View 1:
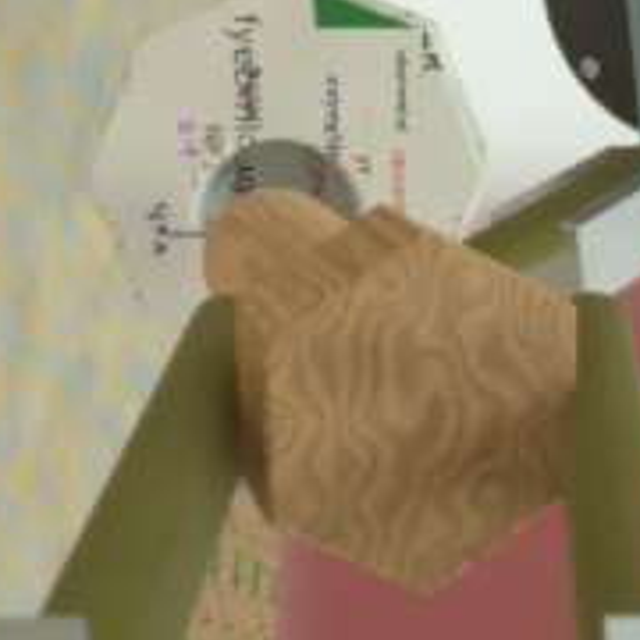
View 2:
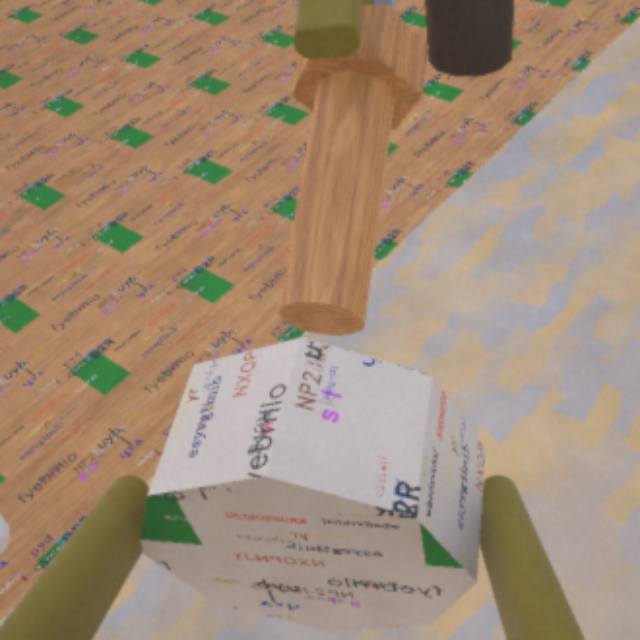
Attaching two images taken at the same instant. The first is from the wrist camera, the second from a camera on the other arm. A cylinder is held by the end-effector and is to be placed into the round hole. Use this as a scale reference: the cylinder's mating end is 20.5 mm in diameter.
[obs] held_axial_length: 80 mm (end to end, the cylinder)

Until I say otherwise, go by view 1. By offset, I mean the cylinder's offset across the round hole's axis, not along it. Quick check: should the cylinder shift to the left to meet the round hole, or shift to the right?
It should shift to the left.

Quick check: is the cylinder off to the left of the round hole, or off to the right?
It's off to the right.
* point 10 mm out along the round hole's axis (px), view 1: (267, 231)
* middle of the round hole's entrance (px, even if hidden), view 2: (298, 436)

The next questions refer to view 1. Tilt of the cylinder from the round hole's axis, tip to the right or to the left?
left

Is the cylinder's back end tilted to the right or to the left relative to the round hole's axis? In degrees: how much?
19.0° right
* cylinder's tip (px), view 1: (273, 258)
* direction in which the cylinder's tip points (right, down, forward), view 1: [-0.30, -0.04, 0.95]
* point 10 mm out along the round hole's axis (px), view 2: (307, 398)
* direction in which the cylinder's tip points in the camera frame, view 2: [-0.12, 0.93, -0.35]
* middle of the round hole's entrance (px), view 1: (277, 219)
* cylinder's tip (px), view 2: (321, 319)

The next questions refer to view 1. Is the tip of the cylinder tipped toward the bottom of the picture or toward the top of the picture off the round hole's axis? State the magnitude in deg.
1.4° down

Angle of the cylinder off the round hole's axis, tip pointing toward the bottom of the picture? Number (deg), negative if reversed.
1.4
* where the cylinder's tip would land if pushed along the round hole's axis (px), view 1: (301, 218)
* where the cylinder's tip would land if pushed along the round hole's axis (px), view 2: (295, 425)
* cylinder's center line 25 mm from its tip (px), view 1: (308, 294)

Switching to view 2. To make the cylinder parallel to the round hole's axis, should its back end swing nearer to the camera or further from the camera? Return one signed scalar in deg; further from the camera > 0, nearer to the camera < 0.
18.5
